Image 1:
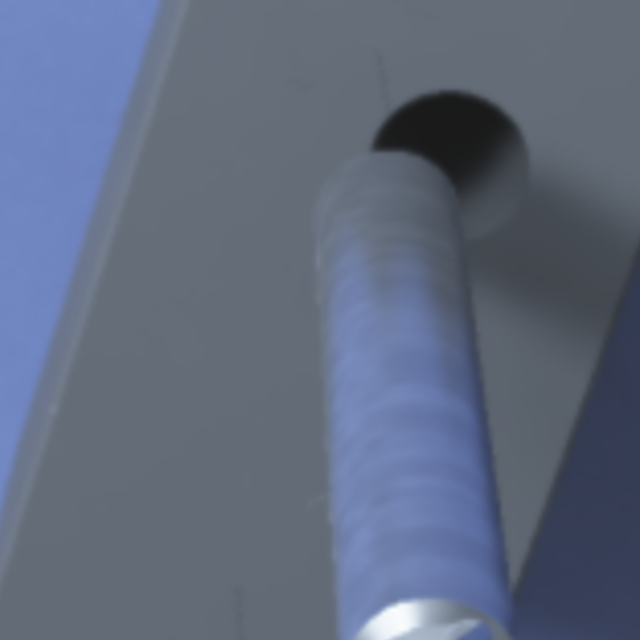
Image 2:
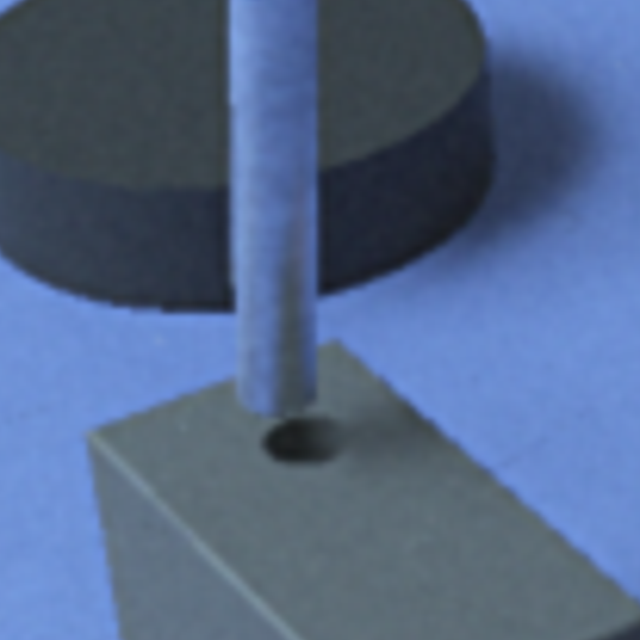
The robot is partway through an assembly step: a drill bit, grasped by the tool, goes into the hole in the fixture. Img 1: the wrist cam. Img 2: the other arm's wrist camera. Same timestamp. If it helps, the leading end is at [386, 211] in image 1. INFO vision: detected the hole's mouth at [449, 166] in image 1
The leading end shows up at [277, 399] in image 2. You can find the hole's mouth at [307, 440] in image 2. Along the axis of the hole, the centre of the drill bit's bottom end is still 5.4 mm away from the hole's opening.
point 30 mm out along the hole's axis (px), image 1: [444, 450]
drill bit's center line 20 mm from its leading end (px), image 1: [408, 436]
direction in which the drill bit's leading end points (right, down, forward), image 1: [-0.07, -0.35, 0.93]
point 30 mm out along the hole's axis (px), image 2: [266, 109]
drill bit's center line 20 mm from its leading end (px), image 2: [275, 178]
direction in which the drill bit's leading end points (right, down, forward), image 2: [-0.08, 0.80, 0.59]
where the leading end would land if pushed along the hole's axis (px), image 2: [284, 455]
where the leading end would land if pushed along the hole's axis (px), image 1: [389, 167]

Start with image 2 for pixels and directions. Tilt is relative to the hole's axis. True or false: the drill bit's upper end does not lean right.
false

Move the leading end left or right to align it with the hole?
right

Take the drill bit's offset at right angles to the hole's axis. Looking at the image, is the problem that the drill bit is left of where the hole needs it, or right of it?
It's left of it.

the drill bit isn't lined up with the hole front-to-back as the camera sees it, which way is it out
forward, toward the camera

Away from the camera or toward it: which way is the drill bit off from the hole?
toward
